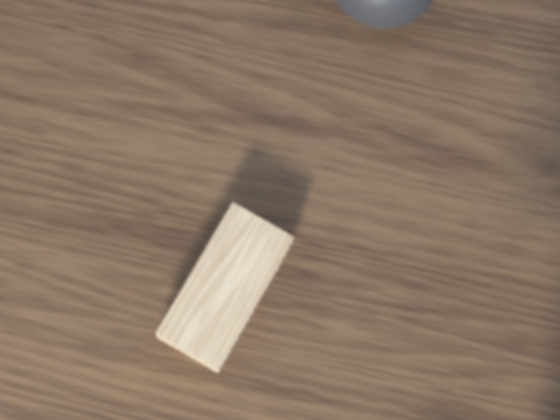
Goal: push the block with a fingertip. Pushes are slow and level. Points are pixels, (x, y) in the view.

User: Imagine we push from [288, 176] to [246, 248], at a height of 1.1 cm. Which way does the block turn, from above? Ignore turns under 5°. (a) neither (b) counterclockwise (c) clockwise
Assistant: a

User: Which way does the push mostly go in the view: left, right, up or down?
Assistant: down
